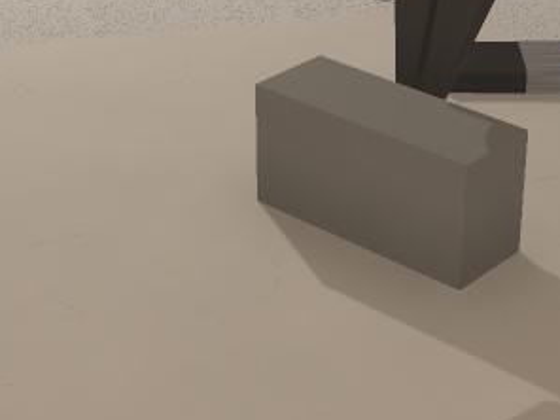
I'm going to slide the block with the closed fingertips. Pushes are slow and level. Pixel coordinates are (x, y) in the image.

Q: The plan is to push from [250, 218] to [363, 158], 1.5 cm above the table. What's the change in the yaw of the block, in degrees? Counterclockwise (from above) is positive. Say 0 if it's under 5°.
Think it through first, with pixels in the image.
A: In the image, it goes mostly right.
The center of mass is at [386, 166]. Projected to the push's height, it's at [385, 197].
The push's line passes above the center of mass.
Pushing right, above the center of mass, turns it clockwise.
Answer: -49
